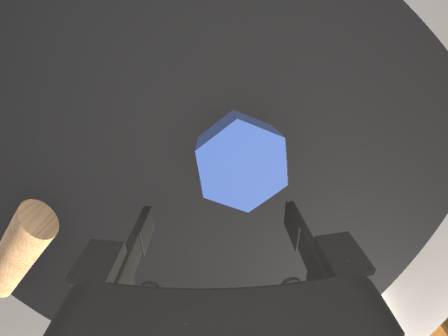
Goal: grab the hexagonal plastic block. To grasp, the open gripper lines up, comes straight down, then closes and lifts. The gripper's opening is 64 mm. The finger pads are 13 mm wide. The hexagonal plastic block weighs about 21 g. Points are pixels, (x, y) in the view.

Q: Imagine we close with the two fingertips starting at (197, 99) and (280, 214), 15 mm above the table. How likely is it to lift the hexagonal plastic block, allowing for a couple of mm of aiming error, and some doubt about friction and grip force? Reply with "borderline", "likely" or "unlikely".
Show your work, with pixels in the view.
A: Way in: clear.
The fingers overlap it by 7 mm from their tips.
Width at the pads: 35 mm
Once gripped, the pads press on it head-on.
Weight: about 21 g
Center of mass: (240, 159), 1 mm horizontally from the middle of where it's gripped
The pads can hold that.
Answer: likely
